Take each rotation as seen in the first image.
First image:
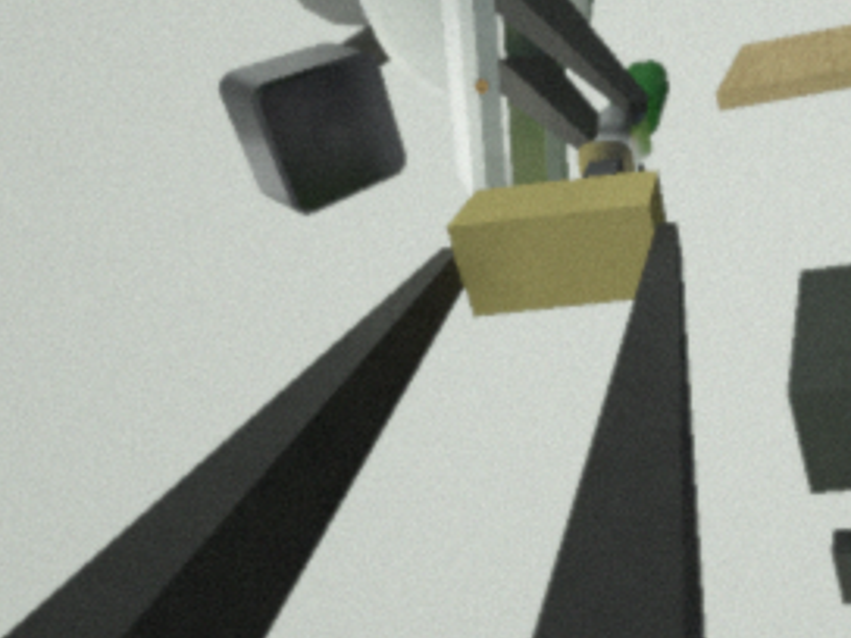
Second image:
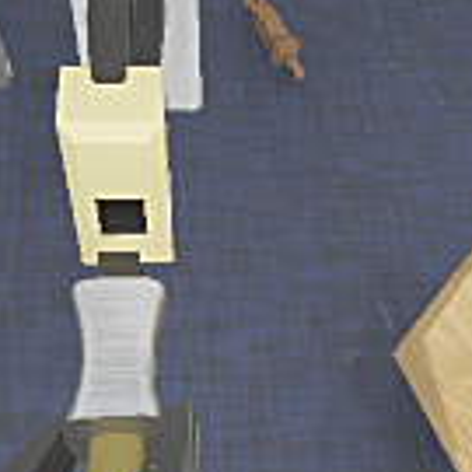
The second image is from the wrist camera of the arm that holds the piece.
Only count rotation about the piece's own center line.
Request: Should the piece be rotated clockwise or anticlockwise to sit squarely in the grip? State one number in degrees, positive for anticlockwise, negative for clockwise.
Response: -12
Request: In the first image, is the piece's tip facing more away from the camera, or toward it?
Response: Toward
